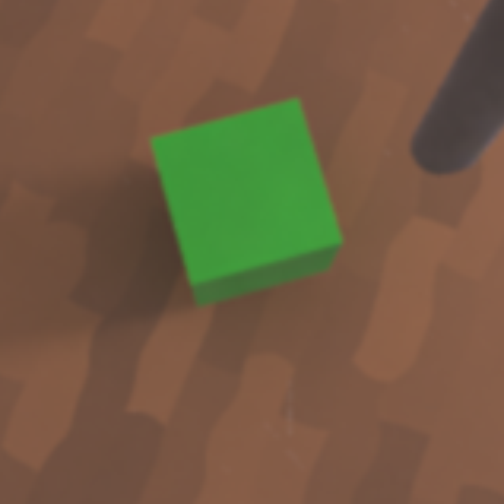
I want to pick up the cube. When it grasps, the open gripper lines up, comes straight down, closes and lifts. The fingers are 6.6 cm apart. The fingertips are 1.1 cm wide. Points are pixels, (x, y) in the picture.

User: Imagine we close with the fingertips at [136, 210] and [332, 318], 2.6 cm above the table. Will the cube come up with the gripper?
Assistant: No.
